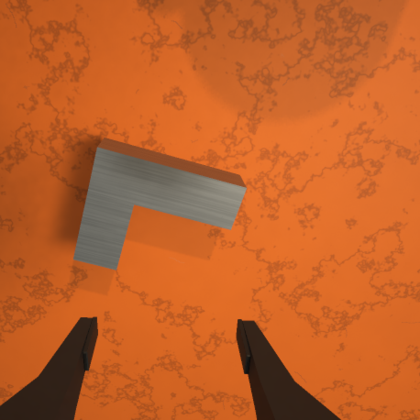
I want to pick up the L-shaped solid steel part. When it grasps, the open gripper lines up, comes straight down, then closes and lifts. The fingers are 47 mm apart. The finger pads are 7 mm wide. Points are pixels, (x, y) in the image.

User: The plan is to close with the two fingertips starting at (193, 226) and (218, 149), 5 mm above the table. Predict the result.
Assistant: It's held firmly, and lifts cleanly.
